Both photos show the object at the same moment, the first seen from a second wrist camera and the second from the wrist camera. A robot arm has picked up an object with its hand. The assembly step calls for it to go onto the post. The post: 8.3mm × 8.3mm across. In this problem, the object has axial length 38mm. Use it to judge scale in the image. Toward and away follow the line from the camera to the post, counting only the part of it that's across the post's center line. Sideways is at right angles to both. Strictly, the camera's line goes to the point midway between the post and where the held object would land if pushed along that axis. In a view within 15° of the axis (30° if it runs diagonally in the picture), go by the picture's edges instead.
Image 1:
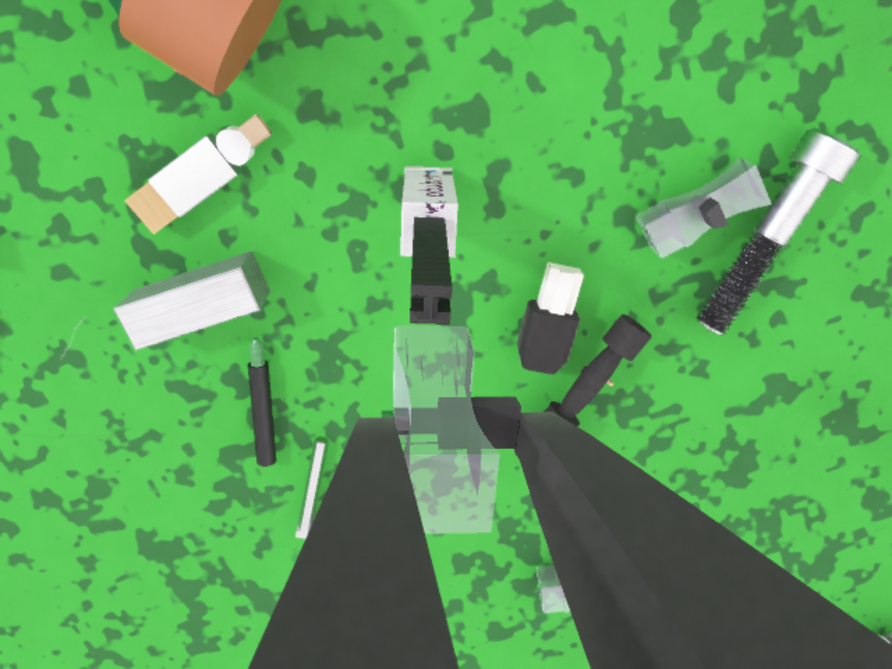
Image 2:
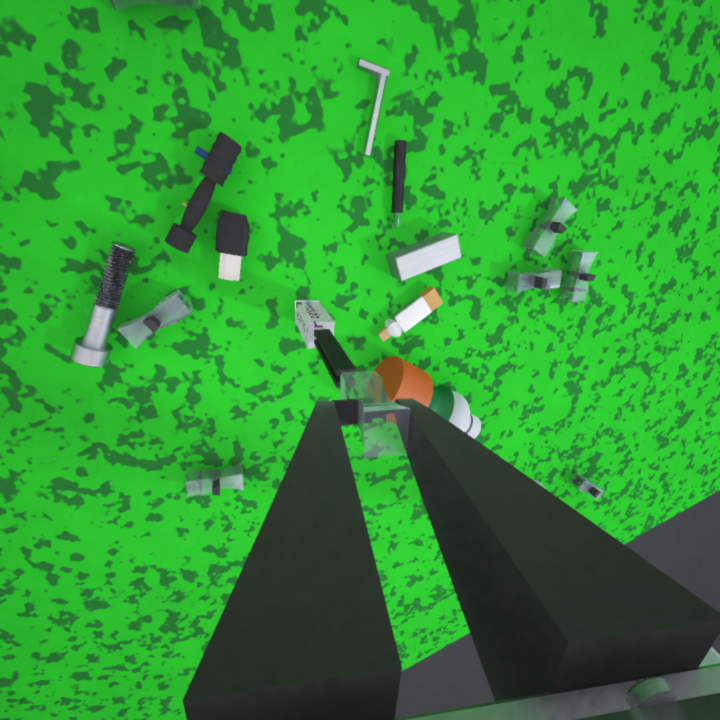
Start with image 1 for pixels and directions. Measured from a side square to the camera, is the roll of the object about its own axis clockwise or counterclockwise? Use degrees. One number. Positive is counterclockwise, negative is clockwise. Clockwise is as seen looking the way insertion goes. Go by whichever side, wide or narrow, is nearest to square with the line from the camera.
-9
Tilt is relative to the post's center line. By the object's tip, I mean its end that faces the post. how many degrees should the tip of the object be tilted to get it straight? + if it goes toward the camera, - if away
-7°
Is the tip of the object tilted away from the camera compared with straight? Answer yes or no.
no
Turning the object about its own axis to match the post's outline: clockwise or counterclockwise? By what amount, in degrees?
0 deg
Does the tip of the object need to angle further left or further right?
Further right
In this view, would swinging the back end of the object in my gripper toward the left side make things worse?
No
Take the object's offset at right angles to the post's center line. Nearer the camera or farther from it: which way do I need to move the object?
Nearer the camera.
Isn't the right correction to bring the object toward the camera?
Yes
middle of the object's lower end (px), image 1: (430, 357)
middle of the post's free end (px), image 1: (430, 308)
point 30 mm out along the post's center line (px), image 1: (432, 372)
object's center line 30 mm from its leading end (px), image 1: (443, 459)
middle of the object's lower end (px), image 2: (358, 388)
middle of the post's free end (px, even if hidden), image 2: (347, 380)
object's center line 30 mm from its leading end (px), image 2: (379, 421)
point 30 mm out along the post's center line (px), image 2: (368, 416)
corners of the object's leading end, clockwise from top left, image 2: (340, 372), (375, 370), (374, 403), (340, 405)
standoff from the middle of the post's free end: 15.4 mm
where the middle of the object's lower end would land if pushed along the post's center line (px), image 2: (347, 371)
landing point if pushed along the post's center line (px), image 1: (429, 325)
